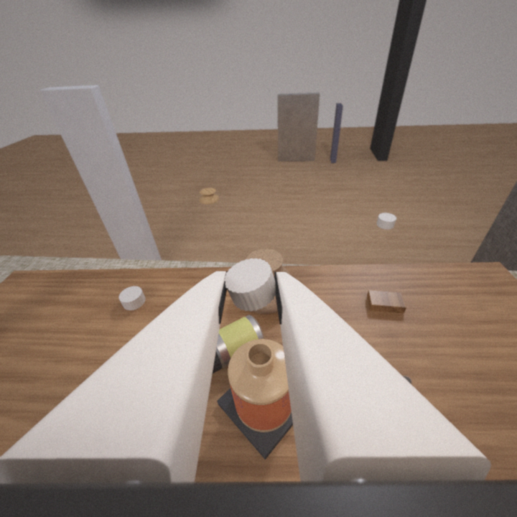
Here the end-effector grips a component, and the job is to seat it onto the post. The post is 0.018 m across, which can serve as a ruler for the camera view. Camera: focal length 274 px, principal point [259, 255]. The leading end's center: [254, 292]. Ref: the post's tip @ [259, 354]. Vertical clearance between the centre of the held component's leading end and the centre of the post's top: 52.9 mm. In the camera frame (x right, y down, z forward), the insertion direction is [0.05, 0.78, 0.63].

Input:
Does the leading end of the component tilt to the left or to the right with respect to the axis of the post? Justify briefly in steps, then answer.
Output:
Leading end at [254, 292]
10 mm back along its center line: [249, 279]
If it were straight, that would be at [253, 278]
The difference has a component of 4.1 px to the left
At about 1.99 px/mm, that's 4.1 / 1.99 = 2.1 mm
Its back end leans asin(2.1 / 10) = 12° that way, so its leading end points to the right
Final answer: Right
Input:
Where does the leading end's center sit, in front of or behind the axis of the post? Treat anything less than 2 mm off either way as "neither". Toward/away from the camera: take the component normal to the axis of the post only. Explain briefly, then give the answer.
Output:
Leading end at [254, 292], post at [259, 354]
Gap along the axis ≈ 52.9 mm
Pushed straight on, it lands at [259, 349]
Its miss has a component of 4.7 px away from the viewer
Scale that way ≈ 1.41 px/mm
Offset = 4.7 / 1.41 = 3.3 mm
Final answer: Behind
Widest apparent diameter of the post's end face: 28 px
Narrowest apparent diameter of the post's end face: 25 px
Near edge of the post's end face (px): [261, 367]
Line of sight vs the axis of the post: 31°
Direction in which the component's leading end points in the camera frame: [0.25, 0.76, 0.60]
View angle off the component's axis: 46°
